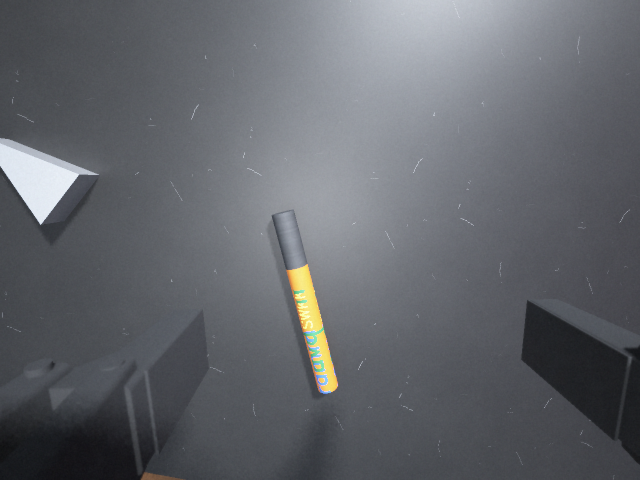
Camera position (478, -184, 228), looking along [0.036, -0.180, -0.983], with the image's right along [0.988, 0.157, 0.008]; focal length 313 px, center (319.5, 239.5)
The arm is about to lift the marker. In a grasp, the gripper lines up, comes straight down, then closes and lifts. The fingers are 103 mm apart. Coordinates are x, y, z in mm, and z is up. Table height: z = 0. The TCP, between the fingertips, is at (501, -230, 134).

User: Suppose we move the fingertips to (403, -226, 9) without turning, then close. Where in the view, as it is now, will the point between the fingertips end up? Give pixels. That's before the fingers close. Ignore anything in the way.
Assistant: (202, 223)

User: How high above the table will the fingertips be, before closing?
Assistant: 9 mm

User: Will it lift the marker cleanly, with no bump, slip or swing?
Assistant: No
